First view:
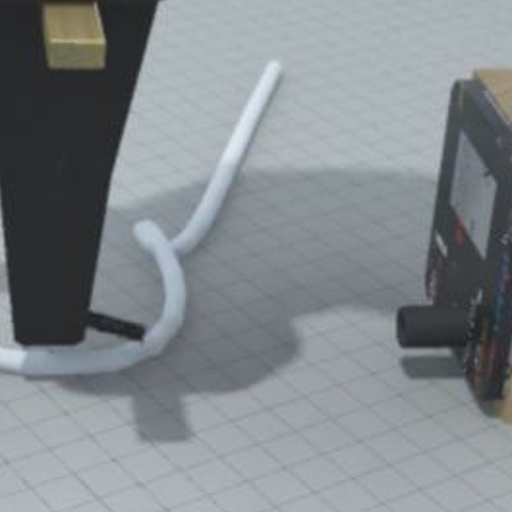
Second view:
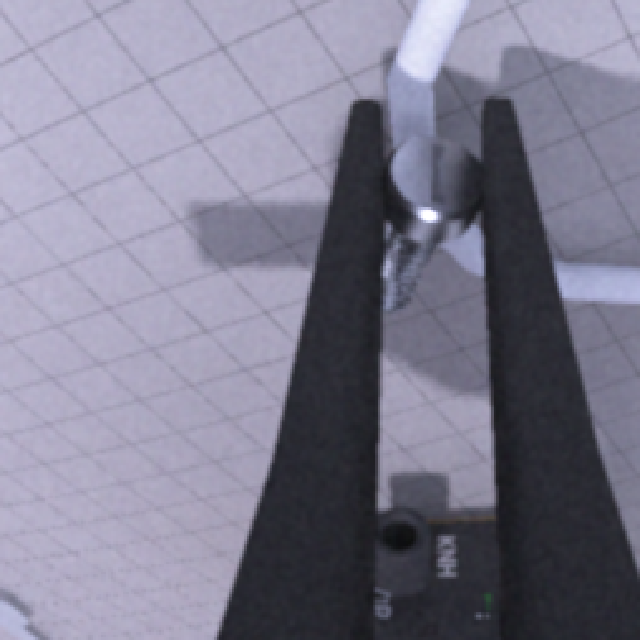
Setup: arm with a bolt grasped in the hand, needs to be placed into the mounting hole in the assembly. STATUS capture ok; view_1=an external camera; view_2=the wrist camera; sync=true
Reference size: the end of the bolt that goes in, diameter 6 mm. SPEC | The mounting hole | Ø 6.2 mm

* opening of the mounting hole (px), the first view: (400, 327)
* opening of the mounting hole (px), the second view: (399, 532)
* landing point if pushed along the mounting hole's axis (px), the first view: (399, 330)
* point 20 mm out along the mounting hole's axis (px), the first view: (322, 328)
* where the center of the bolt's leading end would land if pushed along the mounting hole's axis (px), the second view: (402, 526)
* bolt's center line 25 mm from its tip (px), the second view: (433, 185)
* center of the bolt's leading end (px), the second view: (388, 294)
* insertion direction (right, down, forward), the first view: [0.99, -0.01, 0.15]
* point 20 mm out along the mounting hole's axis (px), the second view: (395, 476)

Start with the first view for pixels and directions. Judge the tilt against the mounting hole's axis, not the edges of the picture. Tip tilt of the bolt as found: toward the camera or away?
As found, the tip is tilted 5.9° toward the camera.

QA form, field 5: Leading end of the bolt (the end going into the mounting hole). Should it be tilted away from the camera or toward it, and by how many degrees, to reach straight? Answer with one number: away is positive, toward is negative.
5.9°

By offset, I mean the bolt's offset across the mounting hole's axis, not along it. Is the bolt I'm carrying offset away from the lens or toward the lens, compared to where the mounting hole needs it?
It's offset away from the lens.
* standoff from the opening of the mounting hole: 64.2 mm
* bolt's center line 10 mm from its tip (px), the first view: (106, 323)

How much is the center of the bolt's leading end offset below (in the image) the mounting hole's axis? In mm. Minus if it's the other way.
0.7

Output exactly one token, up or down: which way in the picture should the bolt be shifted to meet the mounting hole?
up
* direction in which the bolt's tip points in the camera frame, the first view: [0.96, 0.27, 0.03]

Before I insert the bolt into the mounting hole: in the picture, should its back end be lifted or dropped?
Dropped

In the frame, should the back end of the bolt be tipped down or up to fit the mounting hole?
down
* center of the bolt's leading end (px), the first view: (145, 335)

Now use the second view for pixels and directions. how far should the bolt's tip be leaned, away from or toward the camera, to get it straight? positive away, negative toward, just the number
-12.3°

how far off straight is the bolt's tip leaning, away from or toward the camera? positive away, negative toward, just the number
+12.3°
